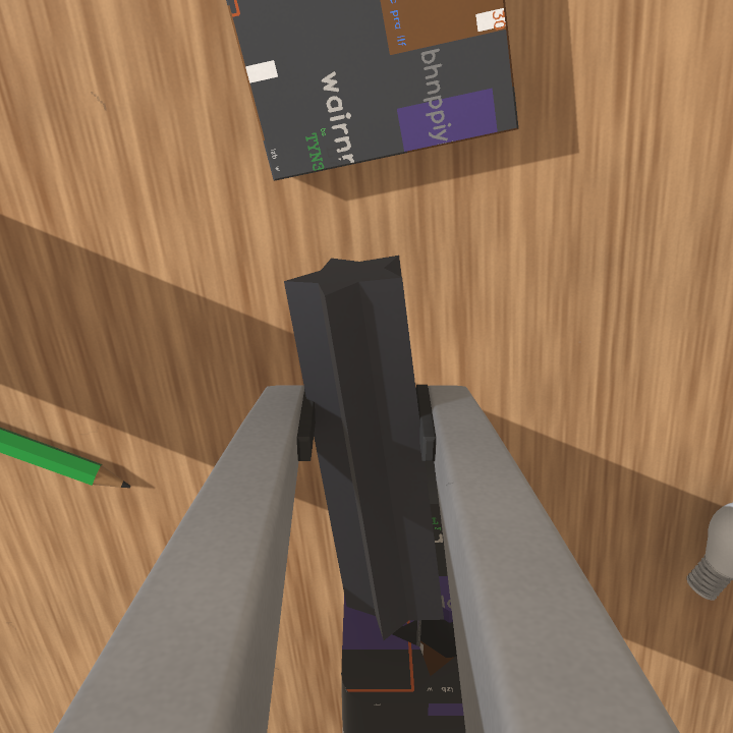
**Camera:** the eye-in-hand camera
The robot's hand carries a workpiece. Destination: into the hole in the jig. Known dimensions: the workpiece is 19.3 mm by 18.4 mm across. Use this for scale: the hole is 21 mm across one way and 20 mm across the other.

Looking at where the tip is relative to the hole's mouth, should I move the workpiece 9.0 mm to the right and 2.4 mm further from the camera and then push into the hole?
Not yet. Swing the workpiece's rear end 8 degrees to the right, pivoting on its tip. Then make that move, and guide it straight in.
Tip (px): (398, 601)
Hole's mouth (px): (443, 632)
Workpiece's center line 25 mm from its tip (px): (382, 493)
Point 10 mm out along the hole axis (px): (445, 595)
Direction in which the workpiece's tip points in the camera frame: [0.14, 0.90, 0.41]

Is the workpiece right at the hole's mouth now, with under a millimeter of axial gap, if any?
No
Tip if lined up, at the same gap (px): (445, 595)
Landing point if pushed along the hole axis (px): (397, 638)
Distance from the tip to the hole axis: 9.3 mm
